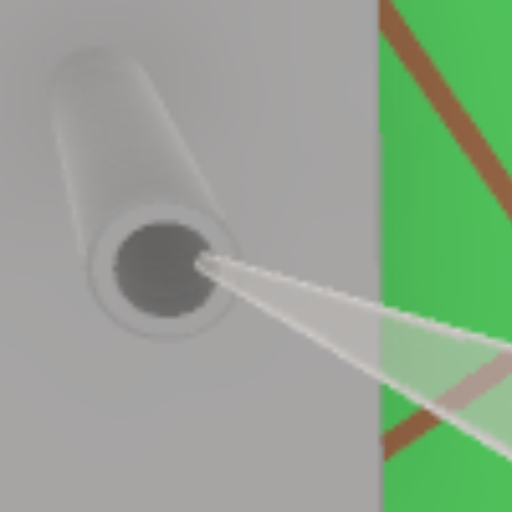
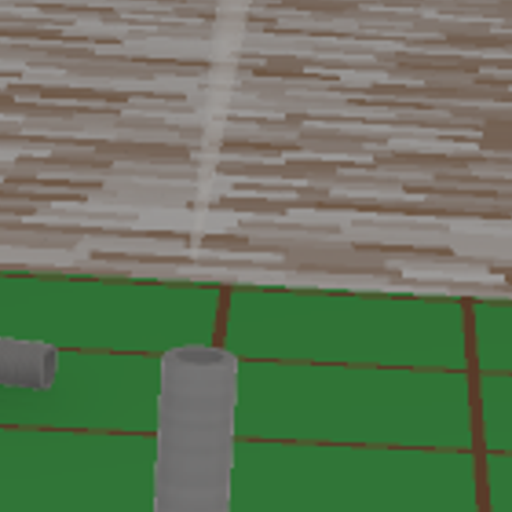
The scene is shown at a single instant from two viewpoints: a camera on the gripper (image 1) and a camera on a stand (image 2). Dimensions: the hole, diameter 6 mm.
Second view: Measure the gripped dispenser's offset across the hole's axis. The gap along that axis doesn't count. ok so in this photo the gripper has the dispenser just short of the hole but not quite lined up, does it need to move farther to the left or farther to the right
farther to the right
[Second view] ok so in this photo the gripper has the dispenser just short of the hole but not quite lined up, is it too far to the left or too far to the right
too far to the left
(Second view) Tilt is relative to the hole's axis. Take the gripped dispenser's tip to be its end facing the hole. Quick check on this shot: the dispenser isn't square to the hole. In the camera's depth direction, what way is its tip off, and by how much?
Toward the camera, 13°
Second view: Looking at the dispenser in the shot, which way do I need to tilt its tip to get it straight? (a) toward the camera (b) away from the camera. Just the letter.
b
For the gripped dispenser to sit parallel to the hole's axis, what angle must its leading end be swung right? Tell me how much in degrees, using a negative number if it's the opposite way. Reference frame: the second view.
6
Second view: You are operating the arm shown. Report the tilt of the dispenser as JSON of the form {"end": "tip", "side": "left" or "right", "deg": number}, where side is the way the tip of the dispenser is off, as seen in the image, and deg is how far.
{"end": "tip", "side": "left", "deg": 6}
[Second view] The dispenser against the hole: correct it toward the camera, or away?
toward the camera
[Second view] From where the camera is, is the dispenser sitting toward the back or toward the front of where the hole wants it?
back
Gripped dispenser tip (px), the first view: [204, 262]
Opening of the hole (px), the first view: [166, 270]
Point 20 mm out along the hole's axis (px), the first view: [195, 347]
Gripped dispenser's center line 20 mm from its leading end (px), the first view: [339, 322]
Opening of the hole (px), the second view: [199, 356]
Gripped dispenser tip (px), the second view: [192, 259]
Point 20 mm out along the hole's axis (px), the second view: [208, 198]
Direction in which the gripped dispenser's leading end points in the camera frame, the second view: [-0.16, 0.99, 0.00]
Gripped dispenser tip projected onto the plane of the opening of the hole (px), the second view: [187, 349]
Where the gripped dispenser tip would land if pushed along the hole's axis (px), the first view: [187, 224]
